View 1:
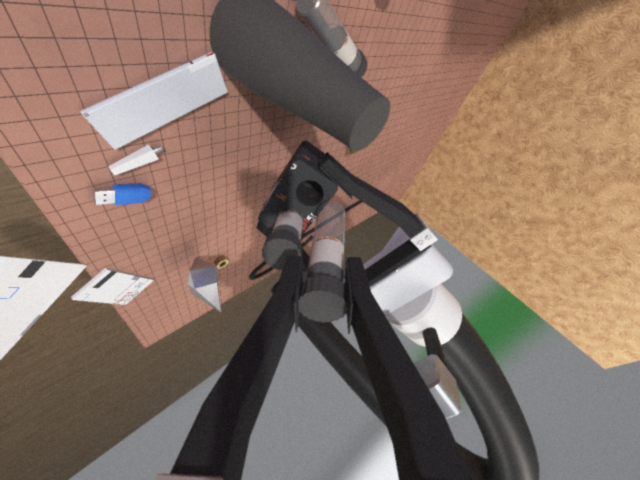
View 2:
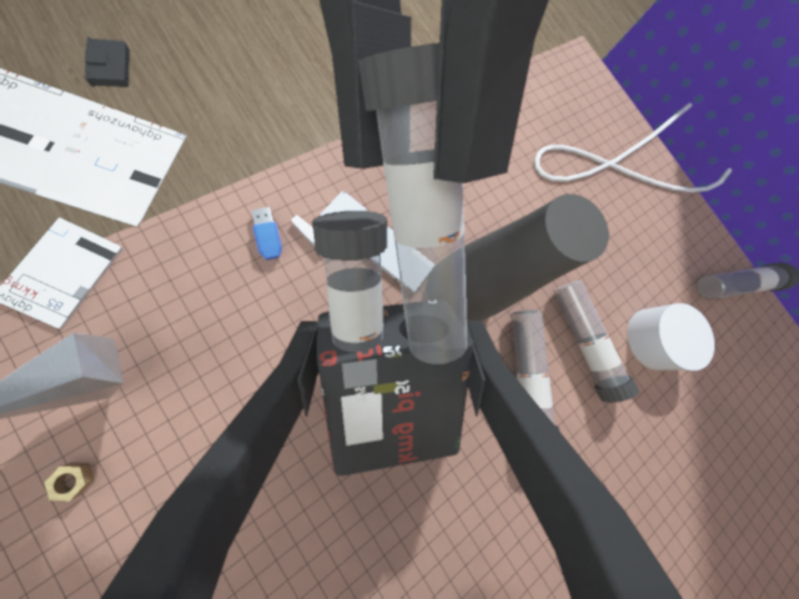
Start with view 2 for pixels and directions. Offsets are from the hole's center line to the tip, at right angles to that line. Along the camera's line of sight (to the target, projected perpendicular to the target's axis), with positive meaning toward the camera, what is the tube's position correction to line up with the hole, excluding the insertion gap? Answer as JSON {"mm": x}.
{"mm": -20.3}

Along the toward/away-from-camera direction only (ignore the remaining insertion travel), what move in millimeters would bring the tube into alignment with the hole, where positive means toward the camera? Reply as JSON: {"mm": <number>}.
{"mm": -20.3}

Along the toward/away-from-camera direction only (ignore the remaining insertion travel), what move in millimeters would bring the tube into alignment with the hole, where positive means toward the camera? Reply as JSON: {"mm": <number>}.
{"mm": -20.3}

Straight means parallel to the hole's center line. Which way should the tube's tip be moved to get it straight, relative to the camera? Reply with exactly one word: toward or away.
toward

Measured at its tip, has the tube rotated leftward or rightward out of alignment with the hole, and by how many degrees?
Rightward, 6.8°

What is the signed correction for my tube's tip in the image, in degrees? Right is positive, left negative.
-6.8°

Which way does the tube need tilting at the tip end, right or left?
Left

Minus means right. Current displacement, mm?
-6.1 mm
